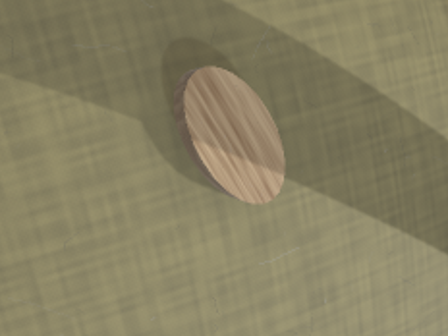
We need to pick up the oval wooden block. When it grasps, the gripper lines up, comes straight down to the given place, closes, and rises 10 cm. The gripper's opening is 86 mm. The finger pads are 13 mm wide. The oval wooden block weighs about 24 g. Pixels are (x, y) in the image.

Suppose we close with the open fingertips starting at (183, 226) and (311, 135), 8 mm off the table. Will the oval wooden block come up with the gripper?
Yes.
